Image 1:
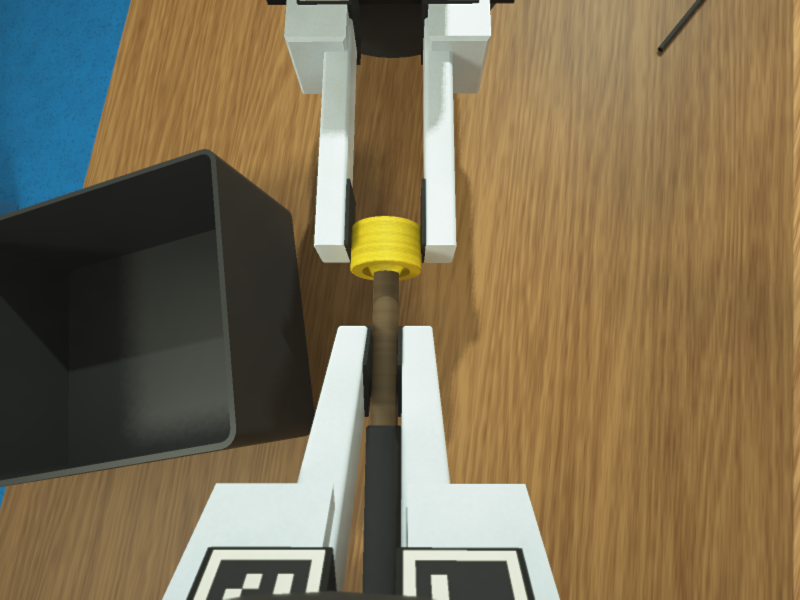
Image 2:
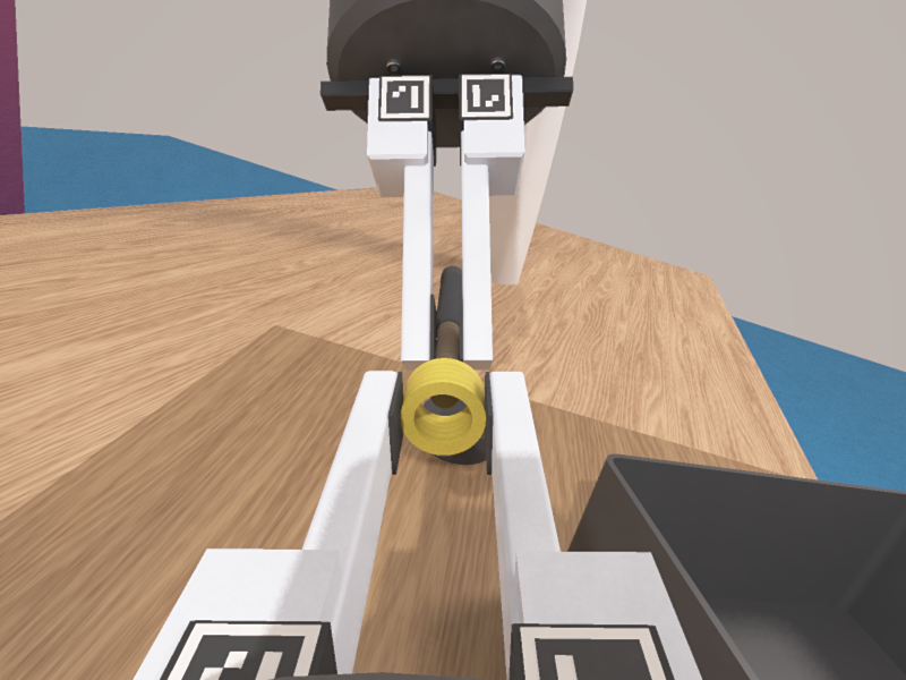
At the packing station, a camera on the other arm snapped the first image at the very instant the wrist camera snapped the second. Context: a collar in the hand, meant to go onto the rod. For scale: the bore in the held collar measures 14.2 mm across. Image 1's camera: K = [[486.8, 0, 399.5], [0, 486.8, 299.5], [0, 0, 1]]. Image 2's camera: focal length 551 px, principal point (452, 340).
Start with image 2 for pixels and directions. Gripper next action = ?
It's lined up and straight, so push it straight on.
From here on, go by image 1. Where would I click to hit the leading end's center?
(386, 271)
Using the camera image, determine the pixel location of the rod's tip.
(386, 274)
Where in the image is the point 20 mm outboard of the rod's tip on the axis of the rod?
(387, 211)
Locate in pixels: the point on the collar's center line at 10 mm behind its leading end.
(386, 239)
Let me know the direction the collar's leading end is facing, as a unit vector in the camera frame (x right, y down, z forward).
[-0.01, 0.97, -0.24]
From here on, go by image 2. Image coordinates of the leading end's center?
(444, 393)
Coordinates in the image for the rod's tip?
(444, 396)
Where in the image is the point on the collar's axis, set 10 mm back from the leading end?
(443, 413)
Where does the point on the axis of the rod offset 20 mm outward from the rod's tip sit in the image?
(441, 439)
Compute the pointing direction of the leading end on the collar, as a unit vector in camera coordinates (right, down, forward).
[0.02, -0.41, 0.91]
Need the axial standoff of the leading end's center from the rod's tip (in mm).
0 mm
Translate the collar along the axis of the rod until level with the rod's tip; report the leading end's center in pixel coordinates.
(444, 392)
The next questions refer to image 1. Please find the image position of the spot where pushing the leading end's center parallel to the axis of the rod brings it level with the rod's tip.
(386, 272)
